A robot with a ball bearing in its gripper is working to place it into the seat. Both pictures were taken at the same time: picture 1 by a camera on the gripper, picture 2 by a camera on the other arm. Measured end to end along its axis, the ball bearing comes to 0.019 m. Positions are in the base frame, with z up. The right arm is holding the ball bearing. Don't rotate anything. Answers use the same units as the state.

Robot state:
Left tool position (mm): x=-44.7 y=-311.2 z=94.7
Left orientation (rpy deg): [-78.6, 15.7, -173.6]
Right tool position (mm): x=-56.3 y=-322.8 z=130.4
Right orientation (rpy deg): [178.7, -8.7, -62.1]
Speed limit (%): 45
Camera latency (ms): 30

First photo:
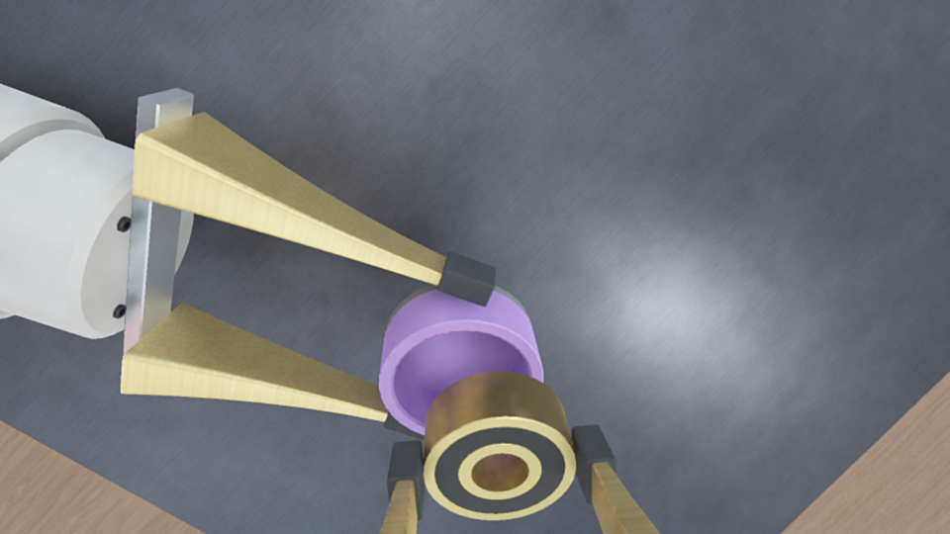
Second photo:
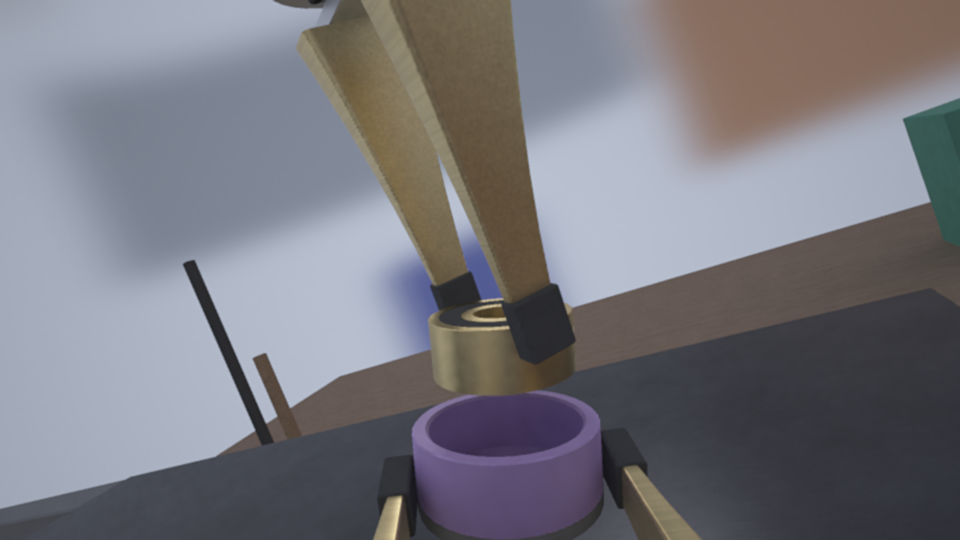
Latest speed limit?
45%
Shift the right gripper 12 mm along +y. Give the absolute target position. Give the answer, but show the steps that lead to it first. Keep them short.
Now at x=-56.3 y=-322.8 z=130.4
Move by x=0.0 y=12.0 z=0.0
x: -56.3 + 0.0 = -56.3
y: -322.8 + 12.0 = -310.8
z: 130.4 + 0.0 = 130.4
Answer: x=-56.3 y=-310.8 z=130.4
